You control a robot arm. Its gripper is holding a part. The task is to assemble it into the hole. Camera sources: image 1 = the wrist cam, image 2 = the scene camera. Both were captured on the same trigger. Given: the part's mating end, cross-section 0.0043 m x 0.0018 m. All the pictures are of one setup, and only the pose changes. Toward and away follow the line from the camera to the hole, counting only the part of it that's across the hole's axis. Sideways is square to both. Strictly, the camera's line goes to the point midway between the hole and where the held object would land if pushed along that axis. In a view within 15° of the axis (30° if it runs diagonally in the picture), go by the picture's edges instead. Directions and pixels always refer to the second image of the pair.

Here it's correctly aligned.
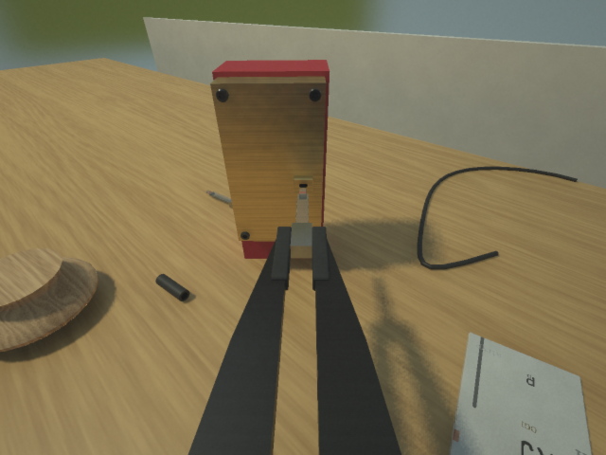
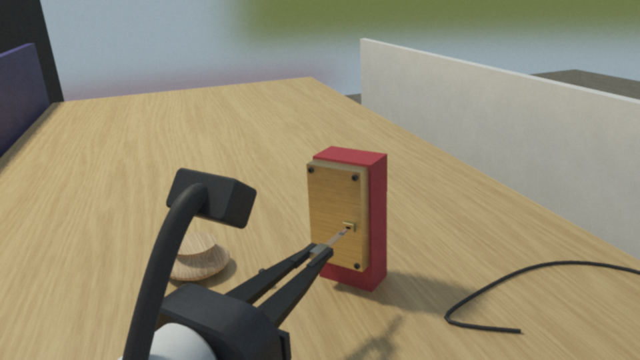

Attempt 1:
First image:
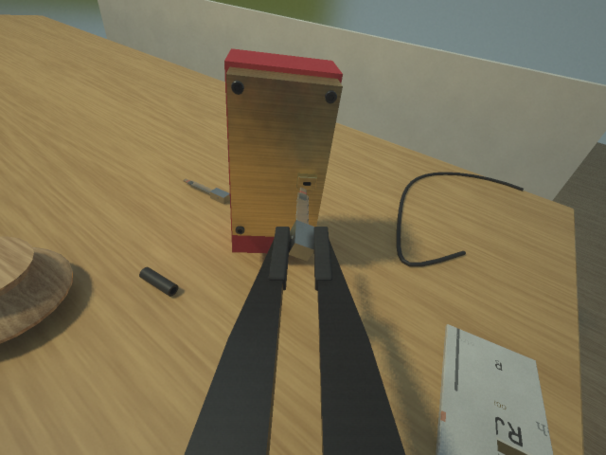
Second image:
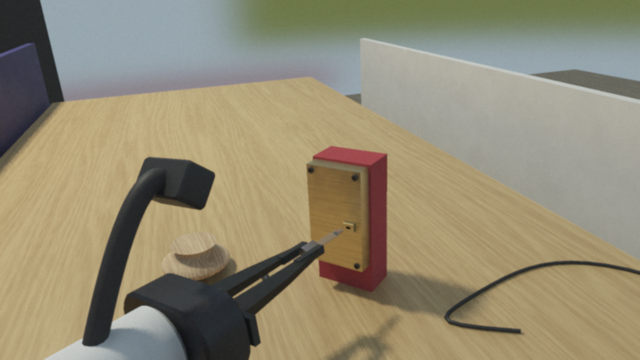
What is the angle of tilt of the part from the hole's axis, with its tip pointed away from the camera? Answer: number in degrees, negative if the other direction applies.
-3
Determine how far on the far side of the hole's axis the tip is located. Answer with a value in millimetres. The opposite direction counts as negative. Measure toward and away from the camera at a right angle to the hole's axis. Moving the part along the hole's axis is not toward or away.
1.9
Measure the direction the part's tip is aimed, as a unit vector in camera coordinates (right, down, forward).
[0.61, -0.30, 0.73]
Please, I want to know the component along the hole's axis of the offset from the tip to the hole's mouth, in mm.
7.6 mm

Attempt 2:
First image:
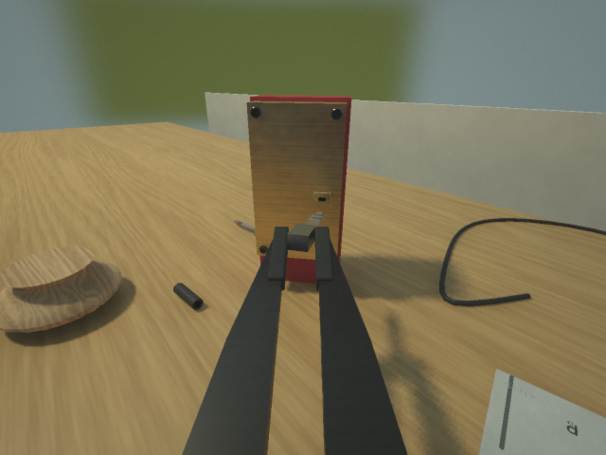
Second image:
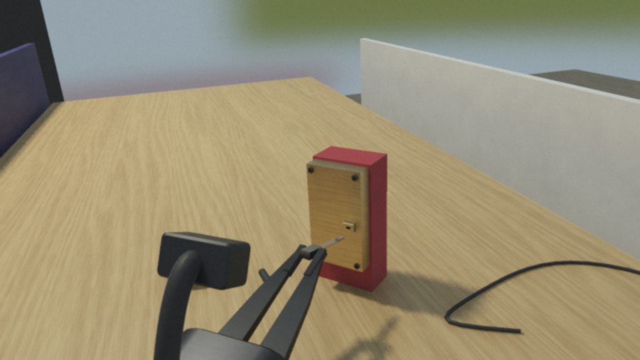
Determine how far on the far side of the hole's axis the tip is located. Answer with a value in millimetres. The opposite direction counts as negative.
3.7
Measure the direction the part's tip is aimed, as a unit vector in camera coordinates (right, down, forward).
[0.61, -0.18, 0.77]
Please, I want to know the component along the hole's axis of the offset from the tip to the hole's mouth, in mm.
10.8 mm

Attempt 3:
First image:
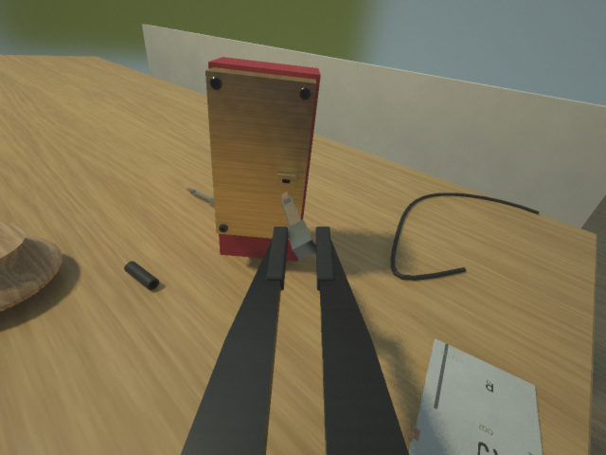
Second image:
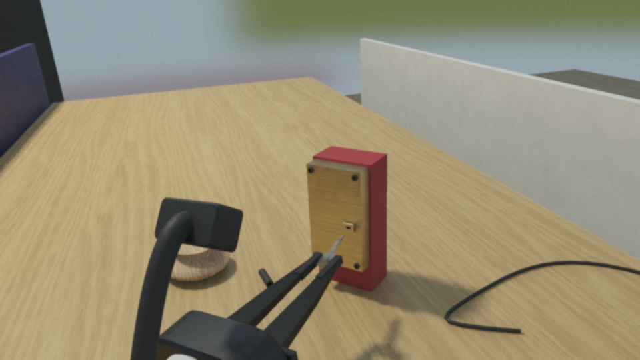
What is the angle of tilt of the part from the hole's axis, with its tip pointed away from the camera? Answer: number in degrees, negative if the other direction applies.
10
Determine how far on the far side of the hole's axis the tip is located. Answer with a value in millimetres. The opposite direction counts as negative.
2.4
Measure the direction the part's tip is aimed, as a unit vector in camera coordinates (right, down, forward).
[0.32, -0.35, 0.88]
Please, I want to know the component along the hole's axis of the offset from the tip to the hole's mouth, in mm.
11.3 mm

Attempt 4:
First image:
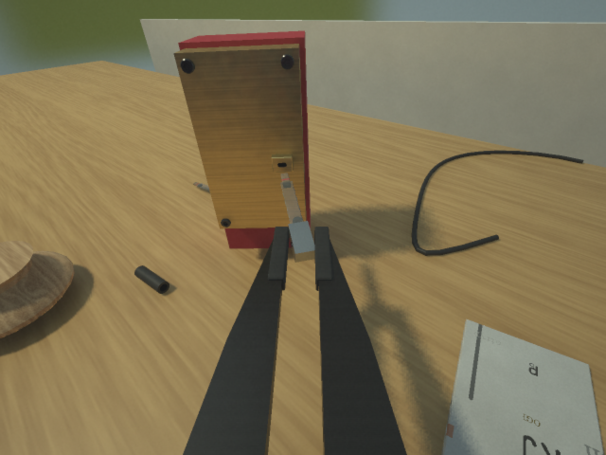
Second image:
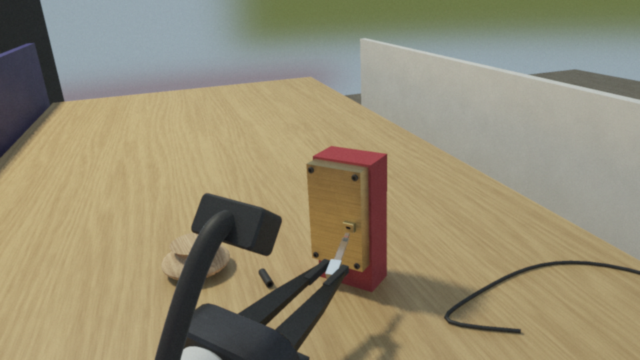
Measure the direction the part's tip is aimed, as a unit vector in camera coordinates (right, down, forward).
[0.30, -0.60, 0.74]
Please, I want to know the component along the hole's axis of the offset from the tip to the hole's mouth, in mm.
3.1 mm

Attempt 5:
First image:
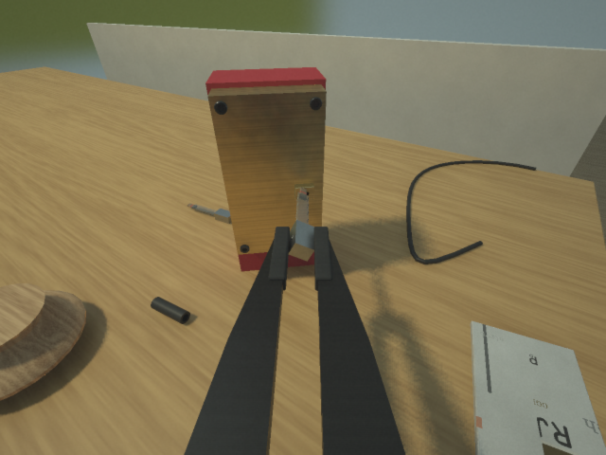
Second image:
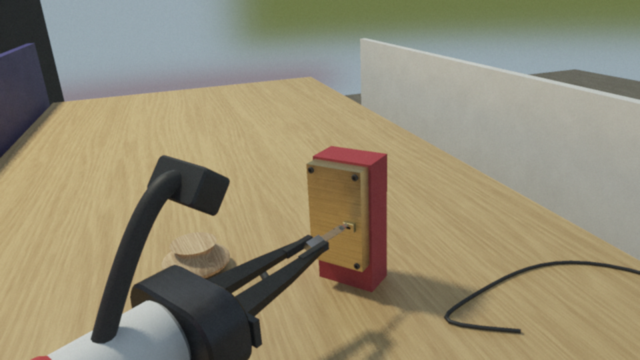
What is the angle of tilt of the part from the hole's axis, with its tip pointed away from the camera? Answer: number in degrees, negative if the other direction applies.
-6
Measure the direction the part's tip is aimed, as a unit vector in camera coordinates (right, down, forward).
[0.64, -0.32, 0.70]
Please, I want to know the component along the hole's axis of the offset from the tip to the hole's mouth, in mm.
0.4 mm
